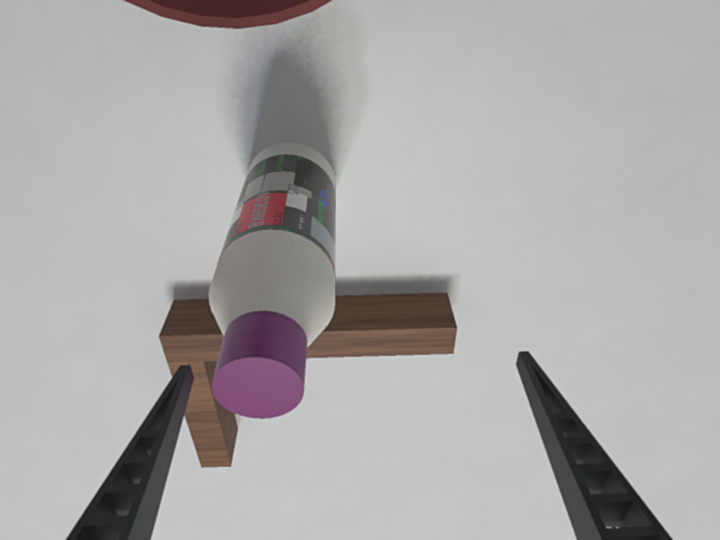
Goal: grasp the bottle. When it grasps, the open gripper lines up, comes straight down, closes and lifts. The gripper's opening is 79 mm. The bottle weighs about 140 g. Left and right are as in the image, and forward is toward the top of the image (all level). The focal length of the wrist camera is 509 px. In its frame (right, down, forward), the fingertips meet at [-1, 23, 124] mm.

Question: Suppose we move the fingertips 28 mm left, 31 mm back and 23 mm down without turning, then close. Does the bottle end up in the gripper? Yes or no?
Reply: Yes
